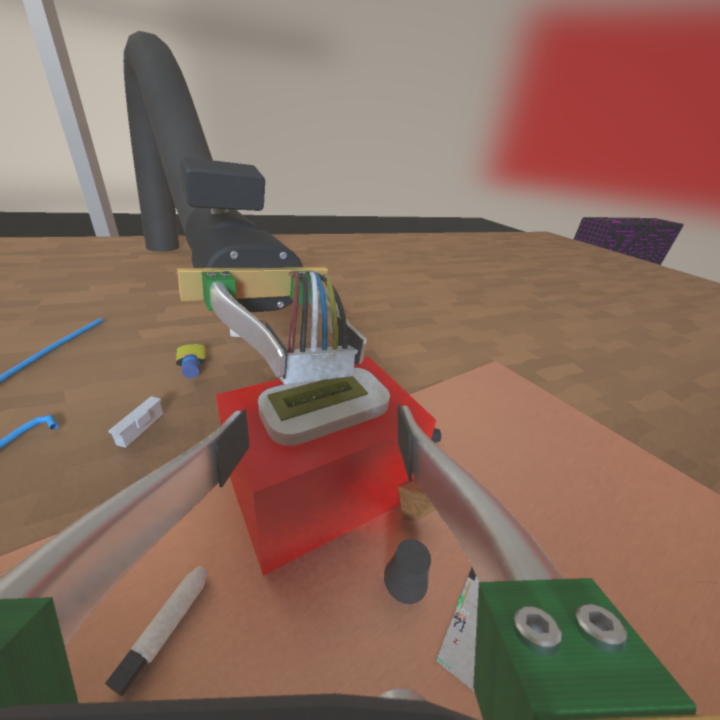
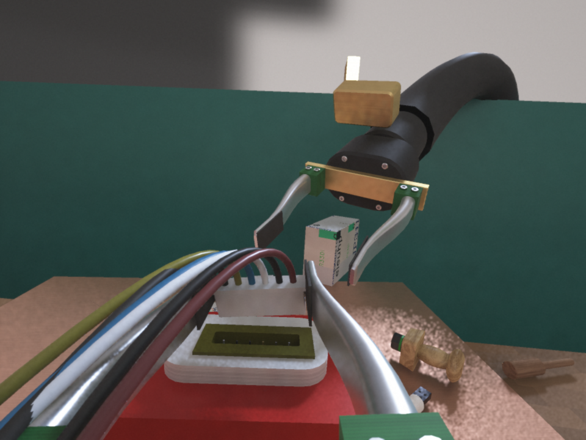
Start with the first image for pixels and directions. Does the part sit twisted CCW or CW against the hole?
It sits twisted 3° CW.
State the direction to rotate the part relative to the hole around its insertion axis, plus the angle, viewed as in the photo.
counterclockwise, 3°
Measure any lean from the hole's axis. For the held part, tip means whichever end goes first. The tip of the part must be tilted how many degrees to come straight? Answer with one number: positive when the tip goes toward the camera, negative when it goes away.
-14°
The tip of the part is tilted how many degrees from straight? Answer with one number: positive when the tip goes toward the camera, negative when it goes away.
+14°
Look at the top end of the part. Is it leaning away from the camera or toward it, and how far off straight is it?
Away from the camera, 14 degrees
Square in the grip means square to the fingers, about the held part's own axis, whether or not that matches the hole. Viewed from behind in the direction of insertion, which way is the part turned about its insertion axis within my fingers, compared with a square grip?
Clockwise
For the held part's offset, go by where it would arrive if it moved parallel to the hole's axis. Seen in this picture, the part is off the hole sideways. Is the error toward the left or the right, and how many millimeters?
Toward the left, 1.1 mm
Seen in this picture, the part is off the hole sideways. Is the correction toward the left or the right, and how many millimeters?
Toward the right, 1.1 mm
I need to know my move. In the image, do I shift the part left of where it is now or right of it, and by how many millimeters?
Right of it, 1.1 mm
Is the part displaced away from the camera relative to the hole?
No
